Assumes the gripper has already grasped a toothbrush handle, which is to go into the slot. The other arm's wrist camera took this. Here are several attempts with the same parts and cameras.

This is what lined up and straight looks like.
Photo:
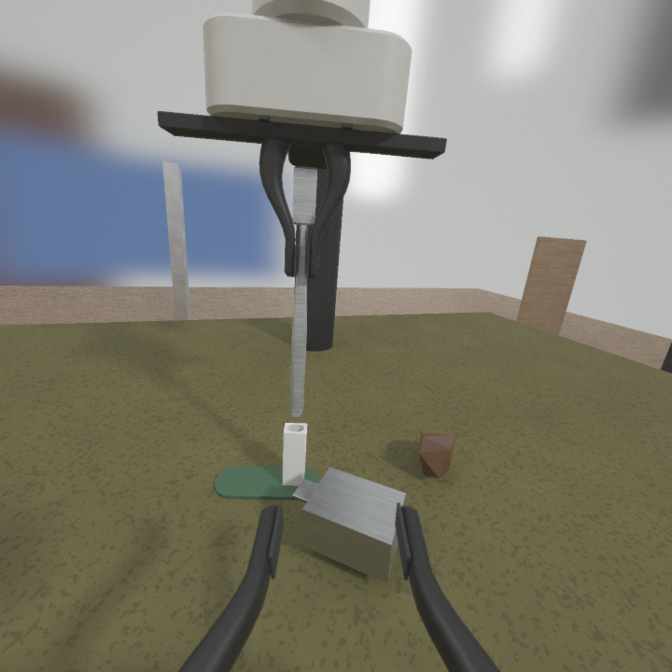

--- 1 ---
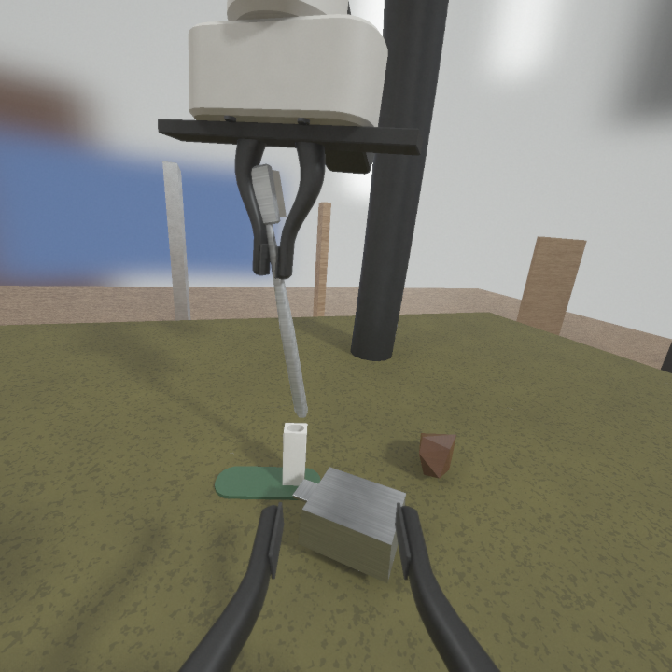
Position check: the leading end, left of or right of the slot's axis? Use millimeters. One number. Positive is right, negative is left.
3.6
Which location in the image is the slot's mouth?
(295, 428)
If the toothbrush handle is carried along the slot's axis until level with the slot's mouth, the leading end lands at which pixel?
(301, 430)

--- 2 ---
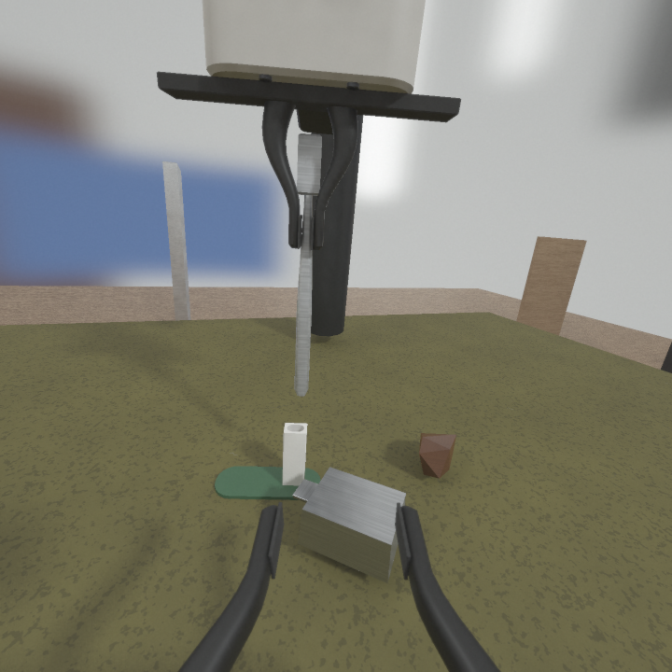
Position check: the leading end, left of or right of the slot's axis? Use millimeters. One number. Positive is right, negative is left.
2.4
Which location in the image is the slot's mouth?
(295, 428)
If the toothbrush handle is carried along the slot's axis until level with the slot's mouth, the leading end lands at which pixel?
(299, 428)

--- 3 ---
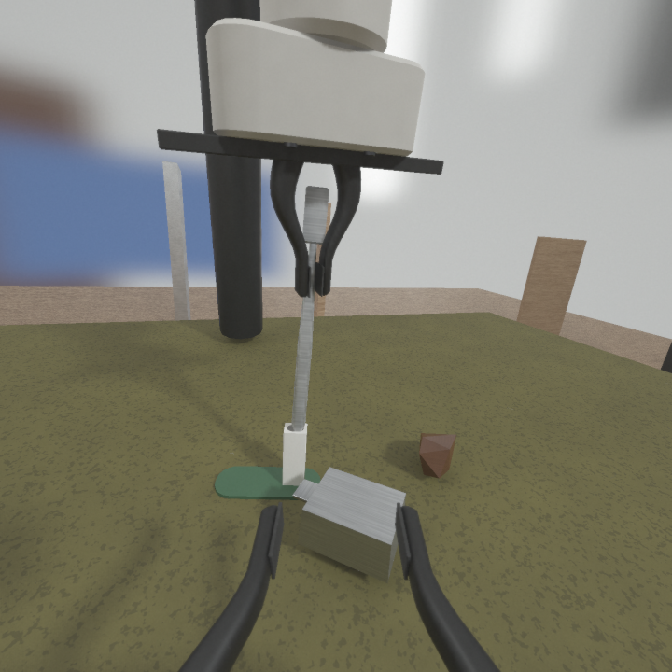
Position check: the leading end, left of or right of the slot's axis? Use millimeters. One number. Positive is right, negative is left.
1.3
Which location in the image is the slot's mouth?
(295, 428)
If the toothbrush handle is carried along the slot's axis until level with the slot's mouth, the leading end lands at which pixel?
(297, 430)

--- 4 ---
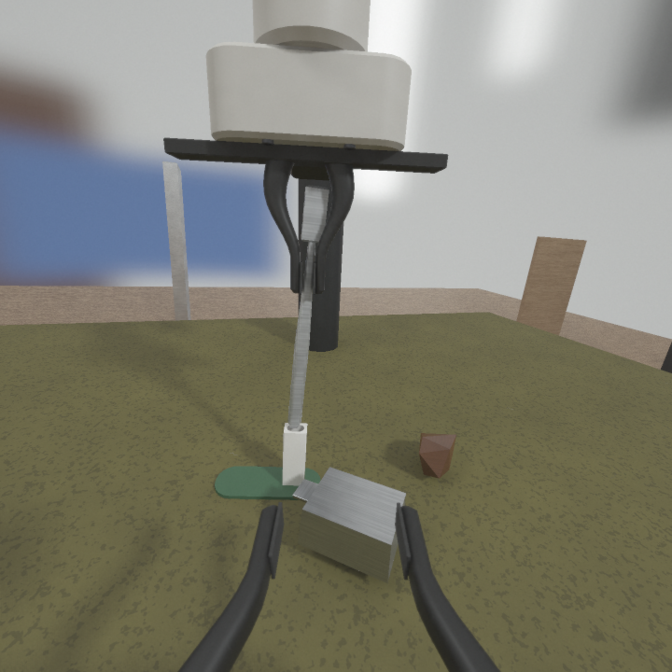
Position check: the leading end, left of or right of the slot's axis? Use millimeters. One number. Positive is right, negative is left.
-1.1
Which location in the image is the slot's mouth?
(295, 428)
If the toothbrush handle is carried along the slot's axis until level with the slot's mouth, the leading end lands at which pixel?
(293, 428)

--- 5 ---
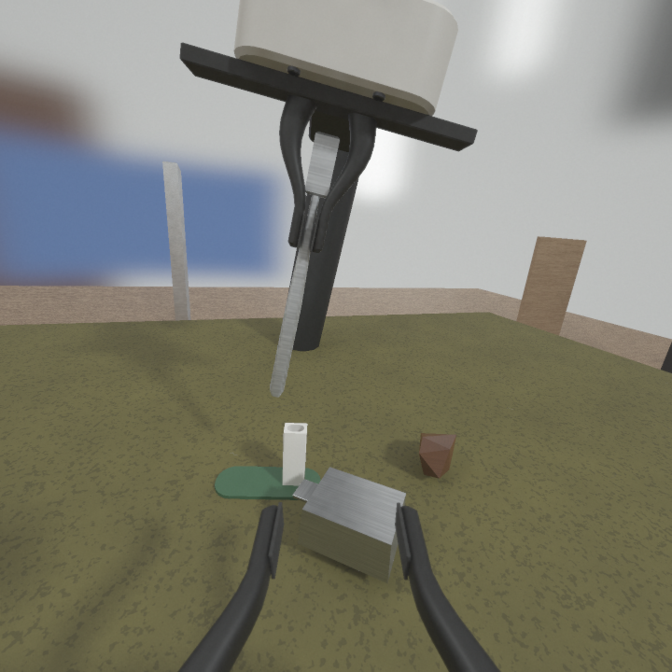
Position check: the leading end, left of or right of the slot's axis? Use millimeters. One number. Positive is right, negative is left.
-12.3
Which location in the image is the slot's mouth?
(295, 428)
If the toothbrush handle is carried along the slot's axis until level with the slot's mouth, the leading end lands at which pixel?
(274, 430)

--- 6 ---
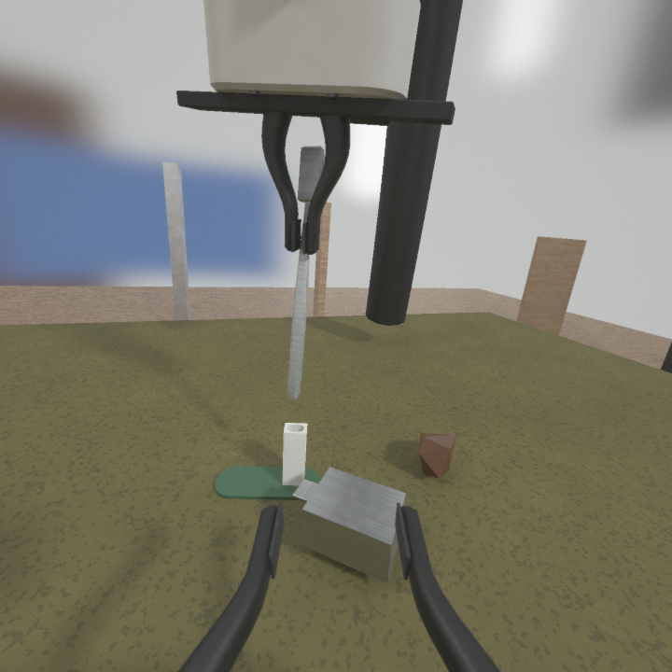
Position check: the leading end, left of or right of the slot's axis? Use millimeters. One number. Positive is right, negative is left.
-2.2
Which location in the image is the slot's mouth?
(295, 428)
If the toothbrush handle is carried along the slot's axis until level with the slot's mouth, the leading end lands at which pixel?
(292, 428)

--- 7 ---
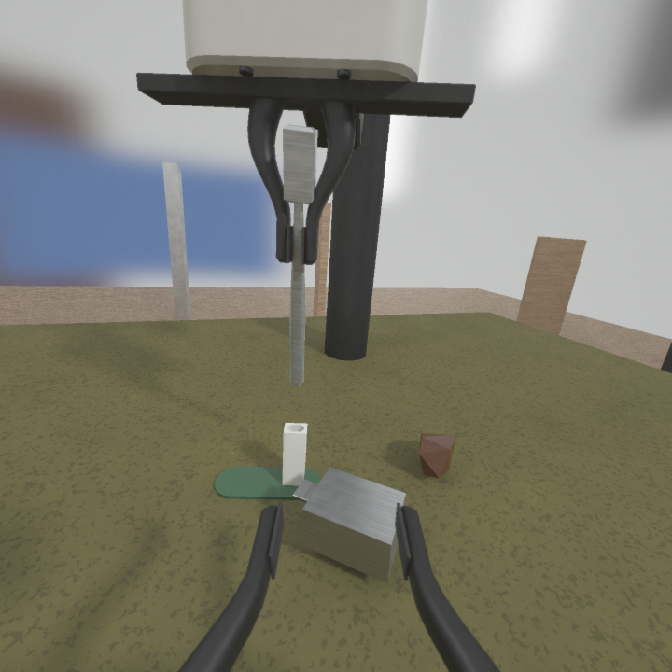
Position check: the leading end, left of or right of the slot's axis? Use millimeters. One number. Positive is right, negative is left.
-0.2
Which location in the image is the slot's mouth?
(295, 428)
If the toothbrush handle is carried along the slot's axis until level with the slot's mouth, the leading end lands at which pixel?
(295, 420)
